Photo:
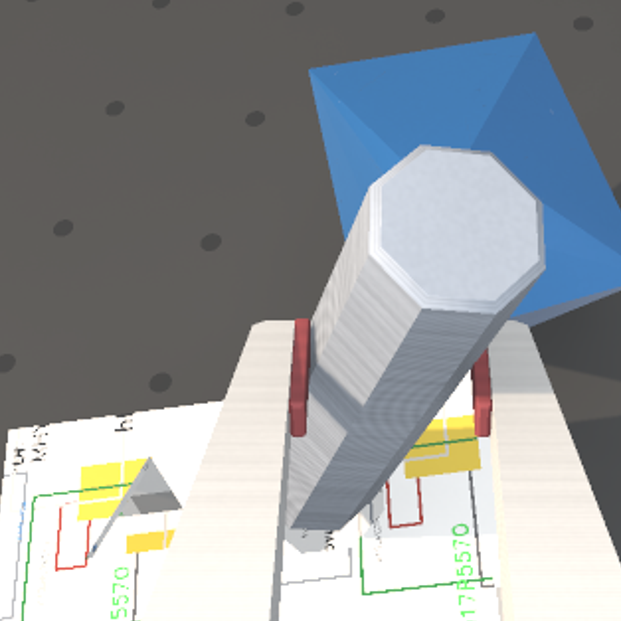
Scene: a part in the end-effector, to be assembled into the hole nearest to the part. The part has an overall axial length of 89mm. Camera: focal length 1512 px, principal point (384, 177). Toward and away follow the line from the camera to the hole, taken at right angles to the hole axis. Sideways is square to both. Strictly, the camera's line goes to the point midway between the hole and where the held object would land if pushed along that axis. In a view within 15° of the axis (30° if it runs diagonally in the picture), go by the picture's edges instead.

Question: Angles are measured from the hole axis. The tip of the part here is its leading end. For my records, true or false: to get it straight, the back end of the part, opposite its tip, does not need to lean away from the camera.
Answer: False

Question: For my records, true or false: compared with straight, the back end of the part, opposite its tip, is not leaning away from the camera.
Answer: True

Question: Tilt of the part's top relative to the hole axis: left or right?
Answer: right

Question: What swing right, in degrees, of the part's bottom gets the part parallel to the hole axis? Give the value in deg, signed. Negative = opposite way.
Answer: +14.4

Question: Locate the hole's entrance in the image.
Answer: (324, 495)

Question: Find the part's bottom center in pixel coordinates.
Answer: (315, 472)

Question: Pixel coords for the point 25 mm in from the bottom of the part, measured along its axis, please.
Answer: (344, 421)

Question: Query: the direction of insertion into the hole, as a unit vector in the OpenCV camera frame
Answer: [0.16, 0.62, 0.77]

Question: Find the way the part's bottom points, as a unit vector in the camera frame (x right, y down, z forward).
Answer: [-0.20, 0.44, 0.87]

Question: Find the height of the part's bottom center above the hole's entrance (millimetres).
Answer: 7.8

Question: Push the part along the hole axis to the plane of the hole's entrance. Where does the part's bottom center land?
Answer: (324, 496)
